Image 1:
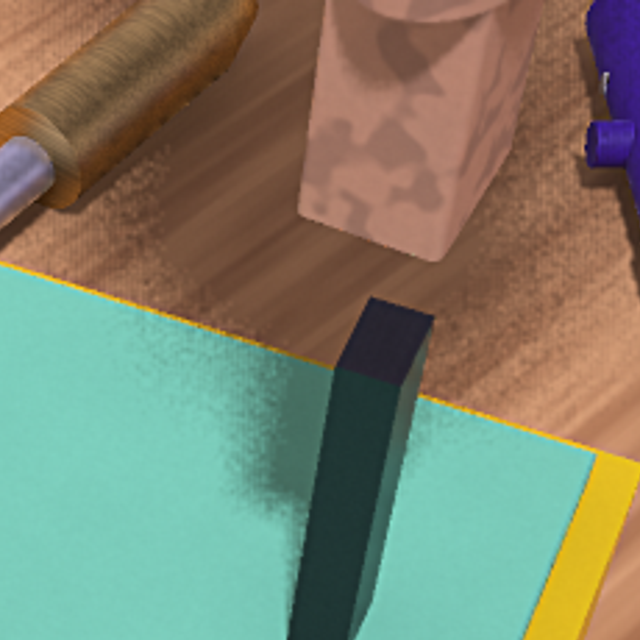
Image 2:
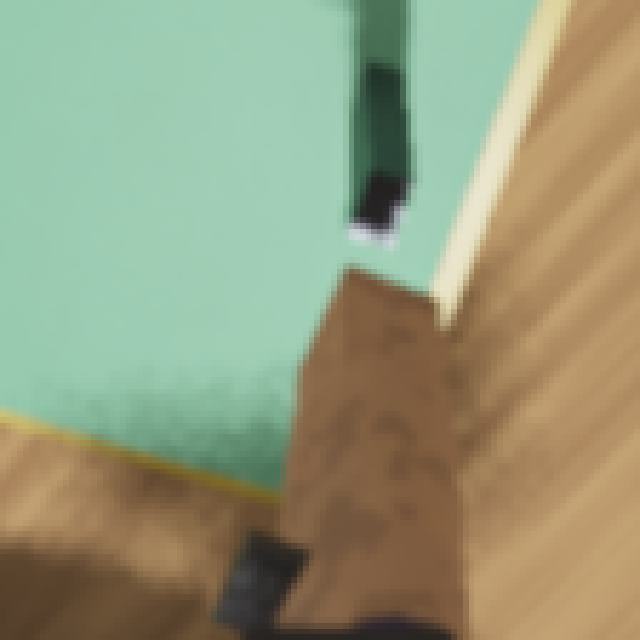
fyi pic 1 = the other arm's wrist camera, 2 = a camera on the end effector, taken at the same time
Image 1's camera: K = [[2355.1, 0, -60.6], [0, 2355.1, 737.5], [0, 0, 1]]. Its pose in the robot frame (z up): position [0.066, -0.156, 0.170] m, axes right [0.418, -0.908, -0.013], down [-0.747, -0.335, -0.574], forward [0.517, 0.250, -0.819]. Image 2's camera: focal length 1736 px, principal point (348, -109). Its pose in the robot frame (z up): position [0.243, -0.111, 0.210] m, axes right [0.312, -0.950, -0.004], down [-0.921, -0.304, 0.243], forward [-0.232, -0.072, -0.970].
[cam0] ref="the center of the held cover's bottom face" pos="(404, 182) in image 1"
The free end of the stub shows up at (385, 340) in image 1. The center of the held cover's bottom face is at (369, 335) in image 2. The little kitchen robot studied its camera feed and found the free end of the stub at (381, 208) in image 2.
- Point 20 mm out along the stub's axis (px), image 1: (433, 100)
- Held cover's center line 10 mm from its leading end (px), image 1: (429, 44)
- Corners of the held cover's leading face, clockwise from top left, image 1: (372, 100), (513, 147), (438, 268), (293, 217)
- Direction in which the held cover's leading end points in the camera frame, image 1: [0.02, 0.57, 0.82]
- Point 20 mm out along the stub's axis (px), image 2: (384, 308)
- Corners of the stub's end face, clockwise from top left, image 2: (370, 168), (416, 183), (392, 248), (346, 234)
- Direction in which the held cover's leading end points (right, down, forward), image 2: [0.01, -0.24, 0.97]
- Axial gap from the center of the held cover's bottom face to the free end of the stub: 17 mm
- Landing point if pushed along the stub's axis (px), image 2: (367, 247)
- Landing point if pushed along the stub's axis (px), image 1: (365, 383)
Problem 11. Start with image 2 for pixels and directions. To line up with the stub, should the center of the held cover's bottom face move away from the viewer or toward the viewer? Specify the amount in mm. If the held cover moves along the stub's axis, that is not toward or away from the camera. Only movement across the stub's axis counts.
4 mm toward
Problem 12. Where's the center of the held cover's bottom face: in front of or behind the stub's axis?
Behind
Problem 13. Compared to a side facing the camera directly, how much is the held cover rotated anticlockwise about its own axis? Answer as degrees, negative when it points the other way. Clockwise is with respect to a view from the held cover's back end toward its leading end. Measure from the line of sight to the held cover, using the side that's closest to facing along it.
-23
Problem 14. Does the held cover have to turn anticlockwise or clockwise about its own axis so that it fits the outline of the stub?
Anticlockwise
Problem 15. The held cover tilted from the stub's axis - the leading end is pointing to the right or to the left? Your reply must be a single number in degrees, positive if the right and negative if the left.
1
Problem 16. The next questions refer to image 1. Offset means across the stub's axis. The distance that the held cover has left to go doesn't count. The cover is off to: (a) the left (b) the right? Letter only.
a
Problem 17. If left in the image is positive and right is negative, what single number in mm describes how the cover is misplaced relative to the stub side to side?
+1 mm
